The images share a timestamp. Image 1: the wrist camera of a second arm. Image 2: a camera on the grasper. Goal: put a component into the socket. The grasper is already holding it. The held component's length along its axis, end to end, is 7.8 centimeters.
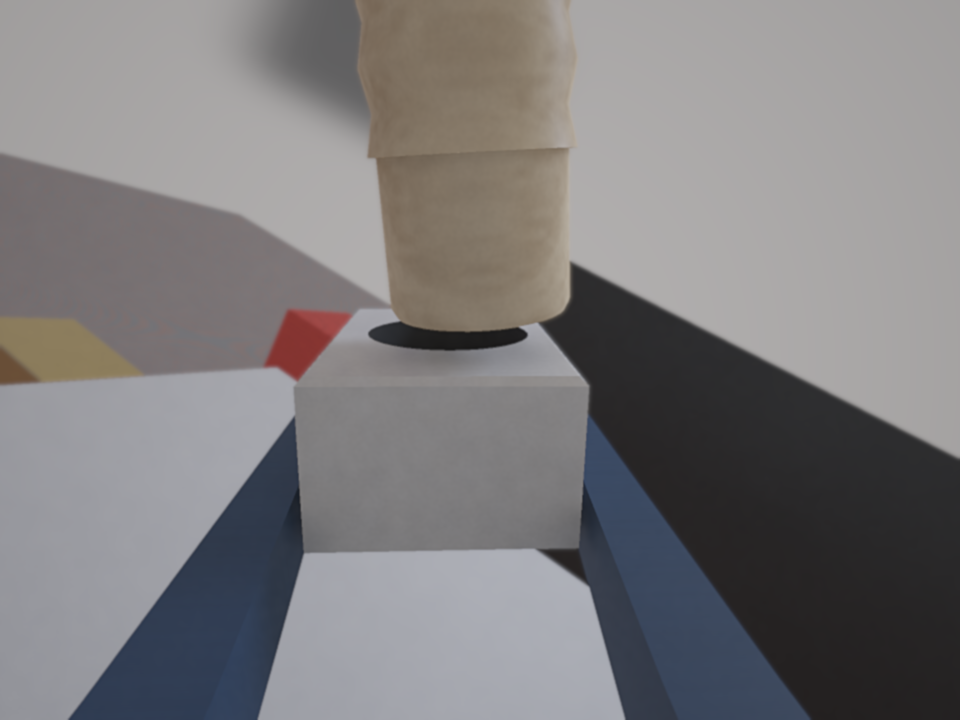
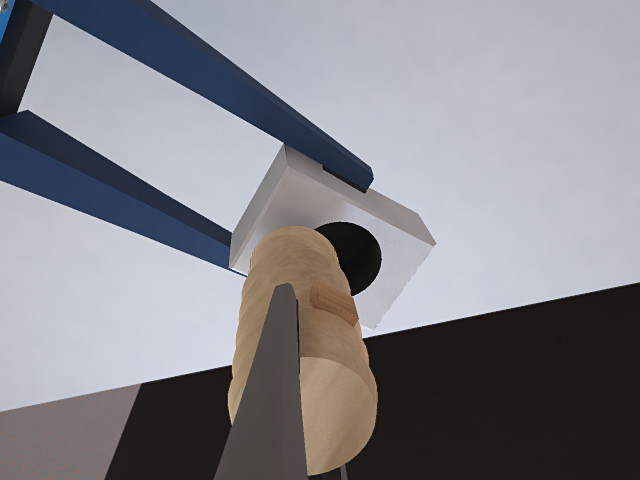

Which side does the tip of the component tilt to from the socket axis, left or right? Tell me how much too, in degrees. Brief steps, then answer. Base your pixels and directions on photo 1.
Tip at (480, 307)
30 mm back along its center line: (470, 112)
If it were straight, that would be at (483, 113)
The difference has a component of 13.7 px left
At about 6.61 px/mm, that's 13.7 / 6.61 = 2.1 mm
Its back end leans asin(2.1 / 30) = 4° that way, so its tip points right
Answer: 4° right
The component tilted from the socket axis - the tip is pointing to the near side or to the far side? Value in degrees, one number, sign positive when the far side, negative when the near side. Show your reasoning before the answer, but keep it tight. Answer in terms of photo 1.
Tip at (480, 307)
30 mm back along its center line: (470, 112)
If it were straight, that would be at (483, 113)
The difference has a component of 2.5 px to the near side
At about 1.05 px/mm, that's 2.5 / 1.05 = 2.4 mm
Its back end leans asin(2.4 / 30) = 5° that way, so its tip points to the far side
Answer: 5
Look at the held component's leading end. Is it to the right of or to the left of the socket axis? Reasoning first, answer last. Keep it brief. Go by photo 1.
Tip at (480, 307), socket at (448, 332)
Gap along the axis ≈ 7.3 mm
Pushed straight in, it lands at (479, 350)
Its miss has a component of 31.0 px right
Scale that way ≈ 5.53 px/mm
Offset = 31.0 / 5.53 = 5.6 mm
Answer: right
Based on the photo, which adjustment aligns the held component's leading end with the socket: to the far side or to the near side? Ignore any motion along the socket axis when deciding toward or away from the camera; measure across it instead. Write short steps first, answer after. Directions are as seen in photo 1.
Photo 1: tip at (480, 307), socket at (448, 332)
Photo 2: tip at (294, 266), socket at (338, 261)
Let g be the gap along the axis, d the offset away from photo 1's camera, and s the offset to the right in photo 1
s ≈ 5.6 mm
In photo 1 it looks 4.1 mm out along the axis: 0.98 g + 0.2 d - 0.01 s = 4.1
In photo 2 it looks -14.4 mm across the axis (right is positive): 0.69 d - 0.72 s = -14.4
Solving: g = 7.3 mm, d = -15.0 mm
Answer: far side
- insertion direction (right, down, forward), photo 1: [-0.02, 0.97, 0.25]
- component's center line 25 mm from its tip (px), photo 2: (296, 300)
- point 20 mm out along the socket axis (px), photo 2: (346, 292)
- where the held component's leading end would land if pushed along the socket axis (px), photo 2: (292, 255)
